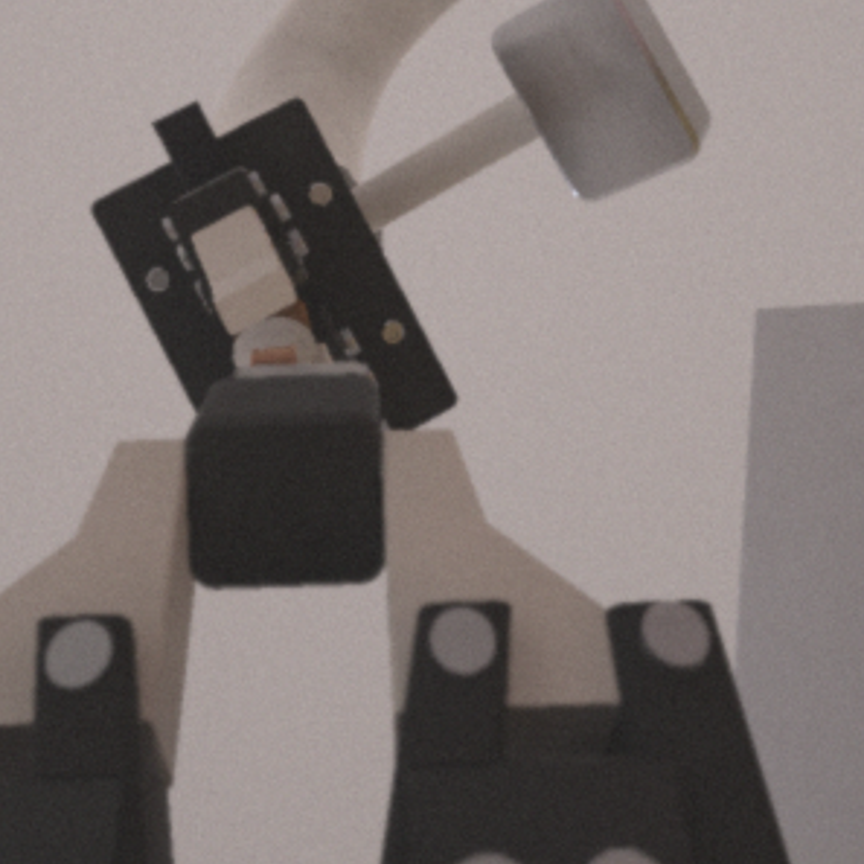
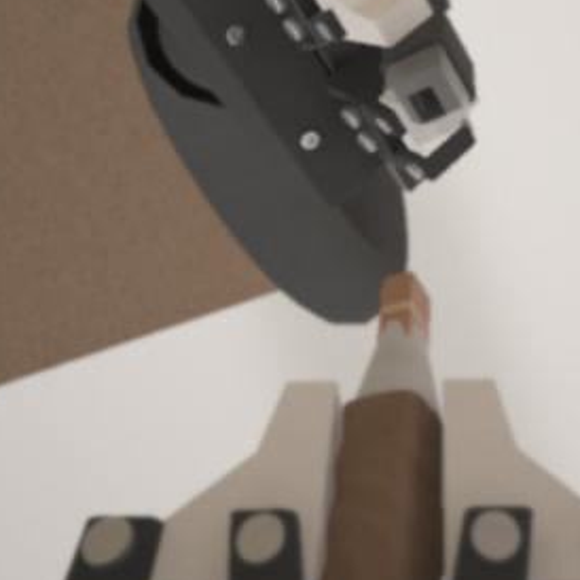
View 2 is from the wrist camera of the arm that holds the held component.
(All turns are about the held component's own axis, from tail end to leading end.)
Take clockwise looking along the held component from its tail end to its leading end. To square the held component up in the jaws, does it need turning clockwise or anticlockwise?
Clockwise

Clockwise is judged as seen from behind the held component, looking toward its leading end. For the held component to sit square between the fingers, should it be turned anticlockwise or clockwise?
Clockwise

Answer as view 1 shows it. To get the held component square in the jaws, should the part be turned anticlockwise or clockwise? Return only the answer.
Anticlockwise

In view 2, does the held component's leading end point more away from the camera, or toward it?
Away
